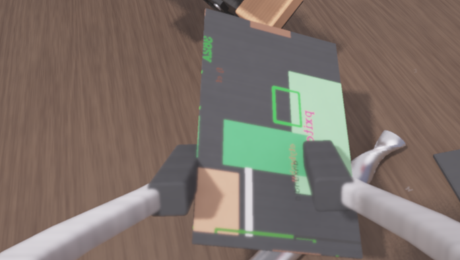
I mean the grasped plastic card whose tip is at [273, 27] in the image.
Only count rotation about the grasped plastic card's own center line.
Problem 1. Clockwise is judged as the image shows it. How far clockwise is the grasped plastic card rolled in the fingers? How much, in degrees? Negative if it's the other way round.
24

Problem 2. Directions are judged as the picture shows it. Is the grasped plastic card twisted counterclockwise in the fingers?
No

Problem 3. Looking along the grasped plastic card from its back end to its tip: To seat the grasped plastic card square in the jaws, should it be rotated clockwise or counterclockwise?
Counterclockwise

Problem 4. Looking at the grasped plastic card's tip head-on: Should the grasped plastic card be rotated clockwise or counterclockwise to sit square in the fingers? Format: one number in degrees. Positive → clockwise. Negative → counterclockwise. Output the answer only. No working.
24
